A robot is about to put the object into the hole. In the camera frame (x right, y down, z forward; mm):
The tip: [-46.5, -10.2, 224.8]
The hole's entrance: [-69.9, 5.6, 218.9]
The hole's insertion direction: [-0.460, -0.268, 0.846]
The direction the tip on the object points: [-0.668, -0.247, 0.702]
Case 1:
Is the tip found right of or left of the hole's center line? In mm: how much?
25.6 mm right
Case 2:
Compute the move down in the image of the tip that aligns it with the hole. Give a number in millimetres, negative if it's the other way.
13.3
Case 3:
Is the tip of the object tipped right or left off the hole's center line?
Left
